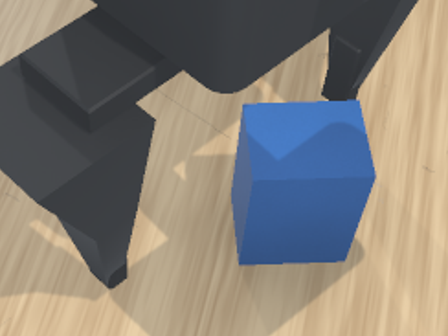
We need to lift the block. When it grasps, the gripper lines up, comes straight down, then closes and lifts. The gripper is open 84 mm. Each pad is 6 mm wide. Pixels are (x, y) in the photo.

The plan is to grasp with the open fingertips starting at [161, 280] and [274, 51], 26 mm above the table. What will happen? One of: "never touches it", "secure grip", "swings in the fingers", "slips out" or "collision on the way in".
slips out
